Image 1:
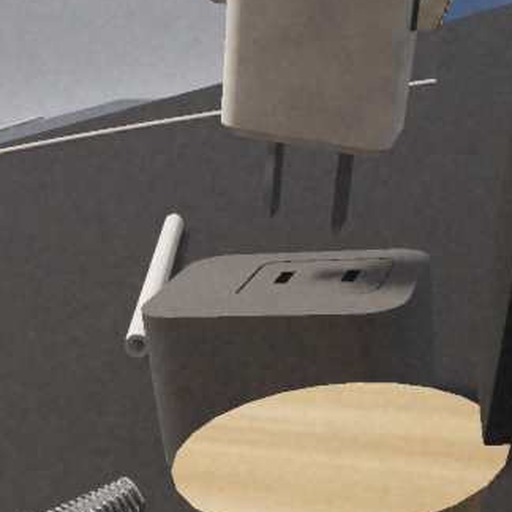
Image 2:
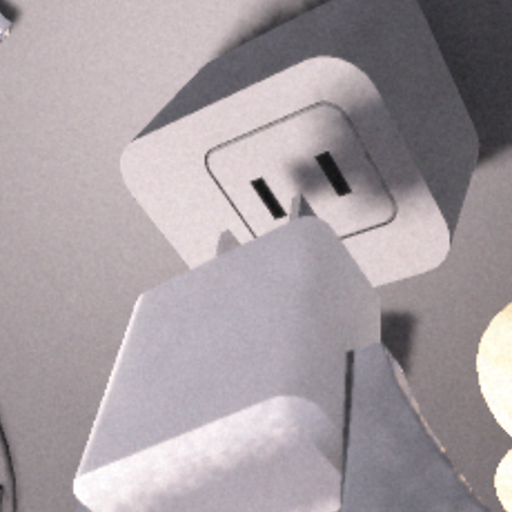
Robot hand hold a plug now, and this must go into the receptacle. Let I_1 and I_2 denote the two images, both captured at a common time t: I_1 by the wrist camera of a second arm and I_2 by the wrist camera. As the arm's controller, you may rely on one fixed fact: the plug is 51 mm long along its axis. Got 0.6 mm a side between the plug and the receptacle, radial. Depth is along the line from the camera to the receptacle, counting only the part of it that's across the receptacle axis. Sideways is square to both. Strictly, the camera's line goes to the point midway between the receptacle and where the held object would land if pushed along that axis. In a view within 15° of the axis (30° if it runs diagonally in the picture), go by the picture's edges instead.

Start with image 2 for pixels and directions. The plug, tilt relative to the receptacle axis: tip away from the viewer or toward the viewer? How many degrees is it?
8 deg away

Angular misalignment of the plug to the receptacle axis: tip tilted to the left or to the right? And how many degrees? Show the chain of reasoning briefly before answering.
Tip at (272, 228)
50 mm back along its center line: (226, 497)
If it were straight, that would be at (113, 493)
The difference has a component of 97.5 px to the right
At about 9.81 px/mm, that's 97.5 / 9.81 = 9.9 mm
Its back end leans asin(9.9 / 50) = 11° that way, so its tip points to the left
Answer: 11 deg left

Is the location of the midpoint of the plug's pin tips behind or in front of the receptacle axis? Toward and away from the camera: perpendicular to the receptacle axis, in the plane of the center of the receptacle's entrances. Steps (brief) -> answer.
Image 2: tip at (272, 228), receptacle at (300, 187)
Image 1: tip at (303, 221), receptacle at (317, 276)
Let g be the gap along the axis, d the offset away from image 2's camera, and s the offset to the right in image 2
s ≈ -0.4 mm
In image 2 it looks 7.3 mm out along the axis: 0.6 g + 0.8 d = 7.3
In image 1 it looks 10.0 mm out along the axis: 0.96 g - 0.08 d - 0.28 s = 10.0
Solving: g = 10.4 mm, d = 1.3 mm
Answer: Behind

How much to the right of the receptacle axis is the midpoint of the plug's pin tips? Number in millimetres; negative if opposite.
-0.4
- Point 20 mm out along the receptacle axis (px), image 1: (306, 168)
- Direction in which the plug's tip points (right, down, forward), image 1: [-0.07, 0.85, 0.51]
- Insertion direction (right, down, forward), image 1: [0.12, 0.92, 0.37]
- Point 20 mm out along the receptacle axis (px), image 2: (256, 261)
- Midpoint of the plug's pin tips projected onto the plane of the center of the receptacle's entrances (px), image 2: (294, 191)
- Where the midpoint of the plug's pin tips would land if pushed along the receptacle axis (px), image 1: (309, 277)
